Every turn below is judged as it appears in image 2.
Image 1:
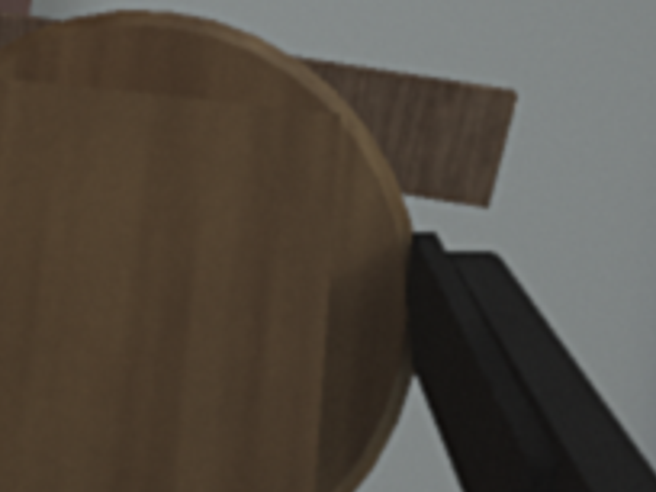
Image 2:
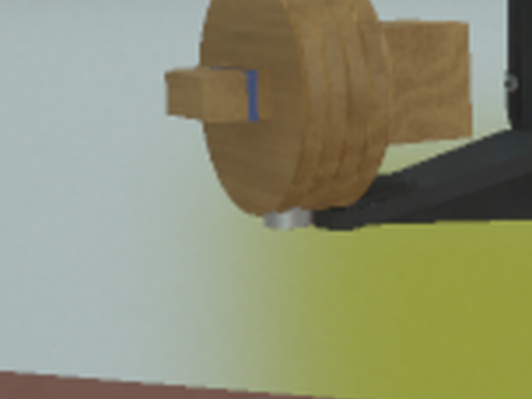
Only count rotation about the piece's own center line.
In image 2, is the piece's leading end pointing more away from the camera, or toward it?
Toward
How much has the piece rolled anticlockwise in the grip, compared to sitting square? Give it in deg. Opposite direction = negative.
6
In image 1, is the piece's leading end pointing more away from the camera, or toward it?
Away
